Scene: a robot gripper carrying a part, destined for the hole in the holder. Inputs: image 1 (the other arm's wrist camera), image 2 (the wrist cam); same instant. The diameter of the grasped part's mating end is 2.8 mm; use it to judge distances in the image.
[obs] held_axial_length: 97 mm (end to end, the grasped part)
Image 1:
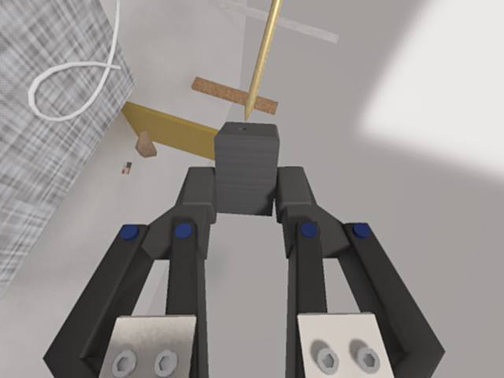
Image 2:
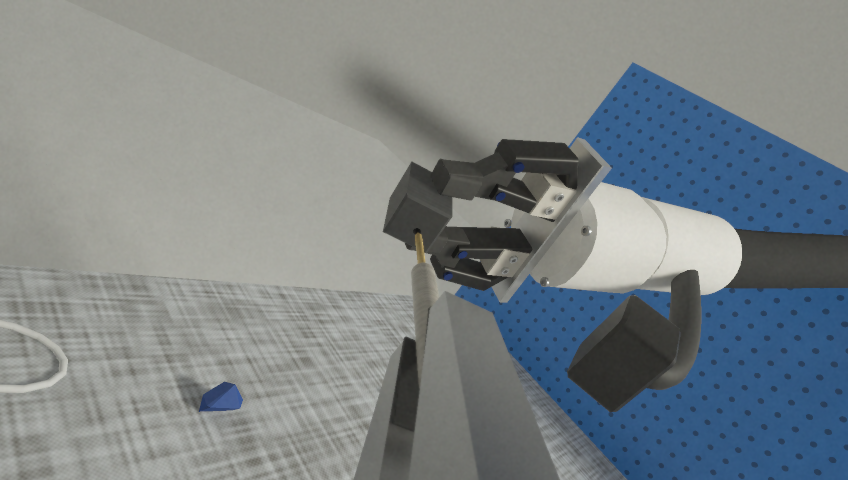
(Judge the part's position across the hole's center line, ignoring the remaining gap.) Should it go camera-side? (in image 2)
No.
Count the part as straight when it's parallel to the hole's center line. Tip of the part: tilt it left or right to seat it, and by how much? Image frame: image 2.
Right by 4°
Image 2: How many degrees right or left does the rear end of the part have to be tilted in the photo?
4° left.
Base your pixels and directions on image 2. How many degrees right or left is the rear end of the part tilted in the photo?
4° right.
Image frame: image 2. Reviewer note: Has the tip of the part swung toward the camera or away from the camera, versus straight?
The tip has swung 13° away from the camera.
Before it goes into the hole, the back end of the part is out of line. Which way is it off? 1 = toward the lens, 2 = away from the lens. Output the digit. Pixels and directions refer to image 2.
1
